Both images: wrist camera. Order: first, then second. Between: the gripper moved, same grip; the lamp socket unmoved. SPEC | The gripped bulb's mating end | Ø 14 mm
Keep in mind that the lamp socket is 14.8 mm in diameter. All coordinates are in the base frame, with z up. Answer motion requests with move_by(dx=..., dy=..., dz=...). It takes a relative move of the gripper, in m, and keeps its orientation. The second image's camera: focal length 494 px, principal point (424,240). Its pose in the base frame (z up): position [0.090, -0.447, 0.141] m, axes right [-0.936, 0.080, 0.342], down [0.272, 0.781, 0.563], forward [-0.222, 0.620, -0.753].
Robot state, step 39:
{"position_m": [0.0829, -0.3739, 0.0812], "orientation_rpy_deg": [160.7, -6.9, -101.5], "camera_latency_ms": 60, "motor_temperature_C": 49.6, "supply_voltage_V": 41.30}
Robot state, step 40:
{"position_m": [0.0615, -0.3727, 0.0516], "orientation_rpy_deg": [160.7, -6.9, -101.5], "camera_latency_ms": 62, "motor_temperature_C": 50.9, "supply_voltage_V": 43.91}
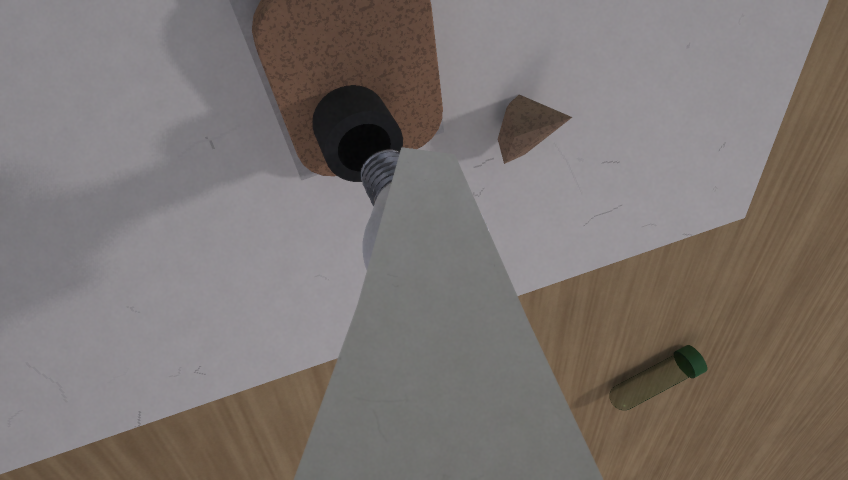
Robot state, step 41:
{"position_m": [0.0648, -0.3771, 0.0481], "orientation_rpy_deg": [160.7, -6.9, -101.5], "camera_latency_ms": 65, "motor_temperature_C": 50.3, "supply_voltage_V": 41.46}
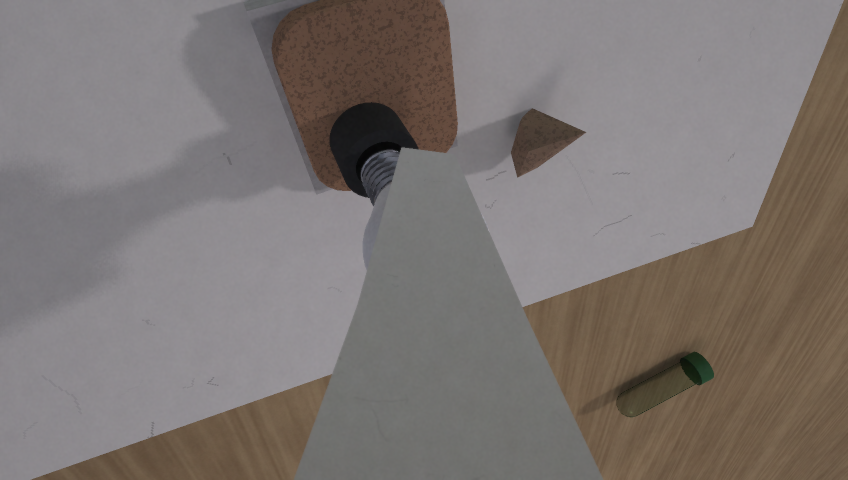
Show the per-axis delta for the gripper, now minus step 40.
[0.0033, -0.0044, -0.0035]

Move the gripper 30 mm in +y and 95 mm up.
move_by(dx=0.0000, dy=0.0300, dz=0.0950)

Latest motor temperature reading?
50.3 C

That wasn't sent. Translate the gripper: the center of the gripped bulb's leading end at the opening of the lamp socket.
move_by(dx=-0.0001, dy=-0.0003, dz=-0.0022)
